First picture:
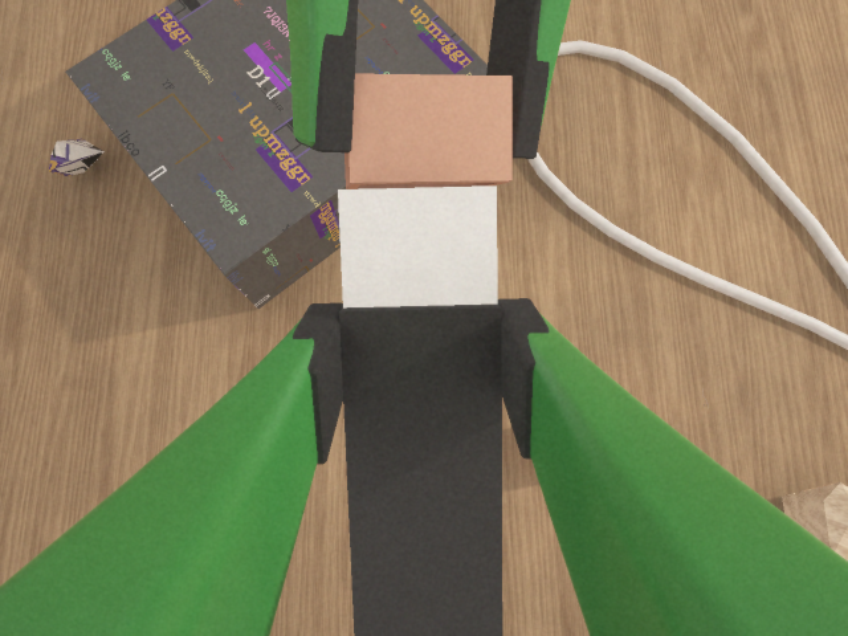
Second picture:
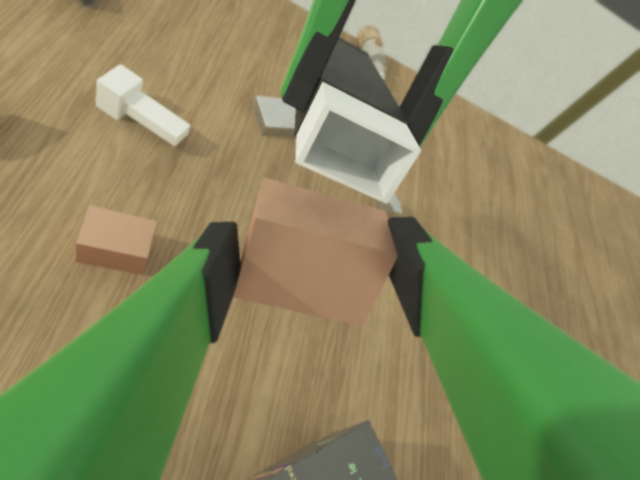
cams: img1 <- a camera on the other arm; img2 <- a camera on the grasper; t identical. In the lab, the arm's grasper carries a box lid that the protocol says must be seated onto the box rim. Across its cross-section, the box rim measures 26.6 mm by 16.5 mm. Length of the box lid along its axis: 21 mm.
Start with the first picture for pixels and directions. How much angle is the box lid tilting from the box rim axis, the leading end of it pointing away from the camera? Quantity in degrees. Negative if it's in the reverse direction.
0

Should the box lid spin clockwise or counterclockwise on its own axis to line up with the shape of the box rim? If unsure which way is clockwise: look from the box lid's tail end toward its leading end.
Clockwise

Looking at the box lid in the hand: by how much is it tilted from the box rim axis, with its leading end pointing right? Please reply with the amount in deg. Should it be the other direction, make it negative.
0

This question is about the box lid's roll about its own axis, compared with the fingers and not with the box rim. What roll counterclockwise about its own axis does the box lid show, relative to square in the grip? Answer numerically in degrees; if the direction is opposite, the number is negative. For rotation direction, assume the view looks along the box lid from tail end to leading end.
-19

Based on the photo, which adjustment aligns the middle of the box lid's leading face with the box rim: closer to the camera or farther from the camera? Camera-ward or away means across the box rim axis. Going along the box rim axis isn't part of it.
Closer

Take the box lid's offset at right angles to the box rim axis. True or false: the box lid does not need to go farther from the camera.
True

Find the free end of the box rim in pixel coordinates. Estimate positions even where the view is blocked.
(417, 190)

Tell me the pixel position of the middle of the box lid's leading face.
(423, 186)

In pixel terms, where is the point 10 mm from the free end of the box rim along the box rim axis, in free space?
(416, 132)

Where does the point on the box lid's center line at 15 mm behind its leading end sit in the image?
(421, 114)

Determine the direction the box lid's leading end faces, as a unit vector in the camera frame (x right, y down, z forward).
[0.02, 0.99, 0.16]

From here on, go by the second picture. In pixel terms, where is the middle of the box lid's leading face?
(312, 230)

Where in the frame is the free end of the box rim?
(358, 156)

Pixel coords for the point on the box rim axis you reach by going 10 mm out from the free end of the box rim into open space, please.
(362, 173)

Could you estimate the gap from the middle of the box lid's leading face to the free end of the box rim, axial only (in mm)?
2

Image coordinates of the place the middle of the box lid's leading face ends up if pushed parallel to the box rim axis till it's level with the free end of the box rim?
(312, 226)

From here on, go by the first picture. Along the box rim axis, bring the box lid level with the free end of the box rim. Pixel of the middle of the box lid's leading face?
(423, 195)

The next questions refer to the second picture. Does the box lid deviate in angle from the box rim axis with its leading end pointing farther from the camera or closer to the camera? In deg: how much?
0°
